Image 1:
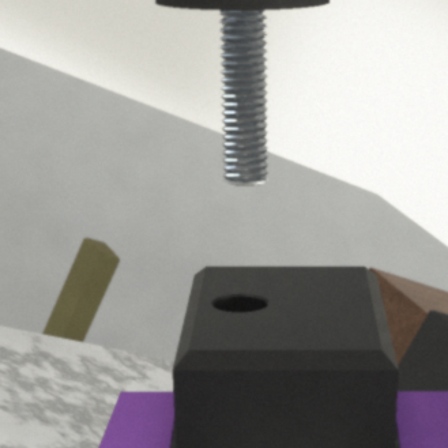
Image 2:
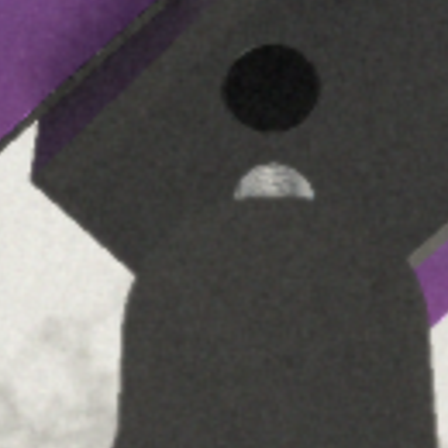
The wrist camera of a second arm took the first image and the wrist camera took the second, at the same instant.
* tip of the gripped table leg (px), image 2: (273, 199)
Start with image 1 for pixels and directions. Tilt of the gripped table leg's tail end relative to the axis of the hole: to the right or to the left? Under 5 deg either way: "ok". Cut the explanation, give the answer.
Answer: ok
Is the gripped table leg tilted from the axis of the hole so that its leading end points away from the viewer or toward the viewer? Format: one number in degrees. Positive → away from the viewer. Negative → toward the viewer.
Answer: 0
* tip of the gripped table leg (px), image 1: (245, 181)
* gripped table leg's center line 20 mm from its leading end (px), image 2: (275, 328)
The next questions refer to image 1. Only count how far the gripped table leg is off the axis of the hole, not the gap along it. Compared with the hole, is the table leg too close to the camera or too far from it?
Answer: Too close
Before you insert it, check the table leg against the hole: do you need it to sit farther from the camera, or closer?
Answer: Farther
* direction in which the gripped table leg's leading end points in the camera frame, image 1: [0.00, 0.89, 0.46]
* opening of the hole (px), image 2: (271, 90)
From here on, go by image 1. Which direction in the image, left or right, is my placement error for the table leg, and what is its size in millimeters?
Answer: Right, 1.0 mm
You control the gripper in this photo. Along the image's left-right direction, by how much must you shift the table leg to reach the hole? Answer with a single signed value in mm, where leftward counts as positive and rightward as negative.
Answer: +1.0 mm
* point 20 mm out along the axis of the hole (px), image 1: (237, 151)
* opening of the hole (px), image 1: (240, 302)
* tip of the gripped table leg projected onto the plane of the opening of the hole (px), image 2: (272, 107)
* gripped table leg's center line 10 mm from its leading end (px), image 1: (244, 99)
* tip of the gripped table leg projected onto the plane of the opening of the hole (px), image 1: (247, 305)
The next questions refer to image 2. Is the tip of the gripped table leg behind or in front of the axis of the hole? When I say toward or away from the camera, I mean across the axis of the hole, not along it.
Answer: behind
